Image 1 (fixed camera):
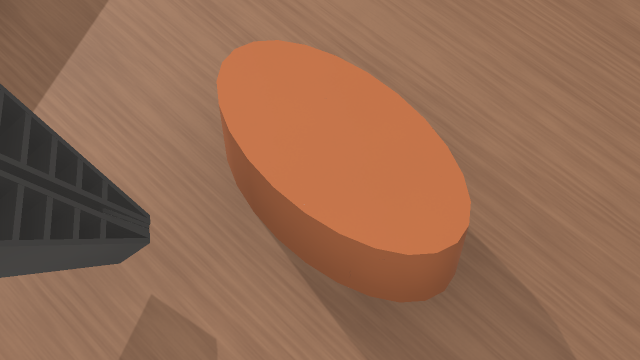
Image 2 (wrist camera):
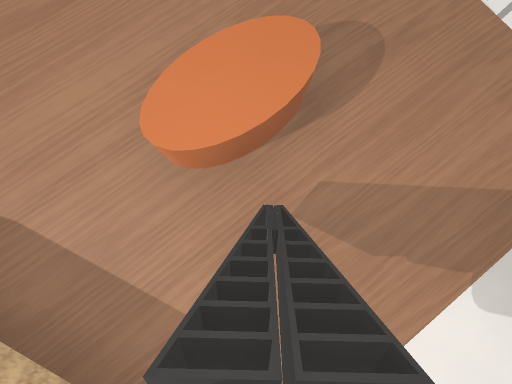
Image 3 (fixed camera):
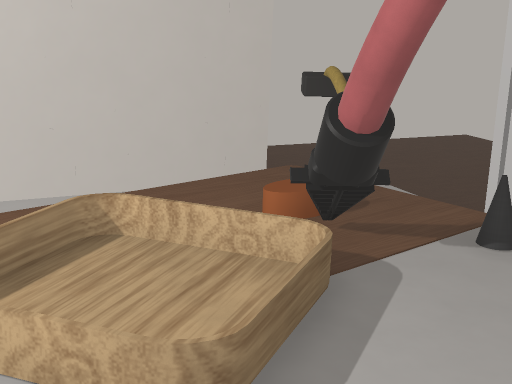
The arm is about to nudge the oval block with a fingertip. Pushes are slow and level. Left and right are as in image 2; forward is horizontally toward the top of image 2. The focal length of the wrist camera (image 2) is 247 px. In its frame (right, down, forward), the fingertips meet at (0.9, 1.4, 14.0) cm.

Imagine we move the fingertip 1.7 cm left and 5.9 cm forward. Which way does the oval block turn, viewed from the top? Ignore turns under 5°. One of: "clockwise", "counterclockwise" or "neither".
neither
